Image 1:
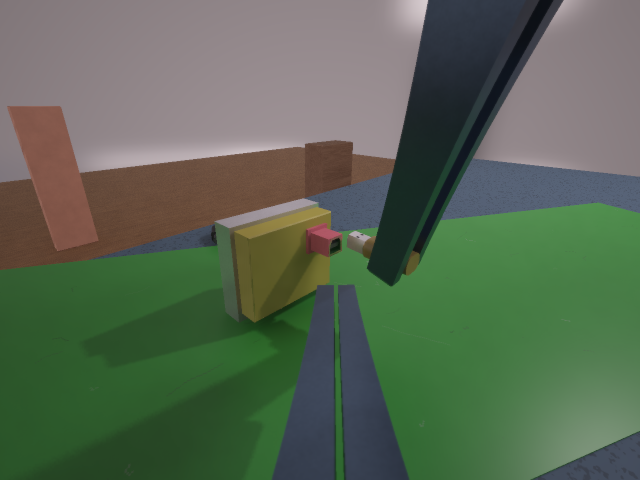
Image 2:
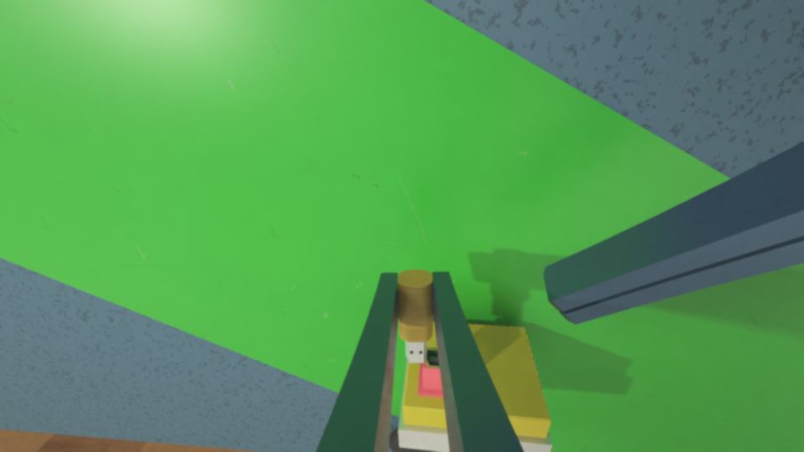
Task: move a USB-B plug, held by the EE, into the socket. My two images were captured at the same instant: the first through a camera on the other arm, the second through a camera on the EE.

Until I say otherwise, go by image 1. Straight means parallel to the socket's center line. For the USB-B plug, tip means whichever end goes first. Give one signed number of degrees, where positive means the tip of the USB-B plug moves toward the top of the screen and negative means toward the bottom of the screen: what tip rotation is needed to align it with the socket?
-3
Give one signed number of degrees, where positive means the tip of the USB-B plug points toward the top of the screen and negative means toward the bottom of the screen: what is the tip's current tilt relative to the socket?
3
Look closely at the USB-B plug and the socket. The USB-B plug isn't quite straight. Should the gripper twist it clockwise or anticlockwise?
clockwise
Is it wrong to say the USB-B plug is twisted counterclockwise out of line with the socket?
No
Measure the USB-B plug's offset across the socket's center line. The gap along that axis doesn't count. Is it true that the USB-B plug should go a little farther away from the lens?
No
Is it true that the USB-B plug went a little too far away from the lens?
Yes
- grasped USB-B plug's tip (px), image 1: (351, 238)
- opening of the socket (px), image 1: (335, 245)
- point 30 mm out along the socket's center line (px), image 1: (383, 263)
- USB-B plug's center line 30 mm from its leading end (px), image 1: (399, 258)
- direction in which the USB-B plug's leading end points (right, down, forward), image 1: [-0.72, -0.33, 0.61]
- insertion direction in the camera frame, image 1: [-0.73, -0.28, 0.63]
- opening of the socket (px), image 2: (436, 357)
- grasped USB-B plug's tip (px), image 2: (416, 355)
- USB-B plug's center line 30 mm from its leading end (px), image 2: (415, 294)
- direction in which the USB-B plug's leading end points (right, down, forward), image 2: [0.03, 0.90, 0.44]
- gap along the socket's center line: 0.004 m
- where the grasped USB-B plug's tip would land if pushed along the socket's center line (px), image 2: (416, 362)
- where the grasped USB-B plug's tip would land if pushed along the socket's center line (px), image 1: (345, 236)
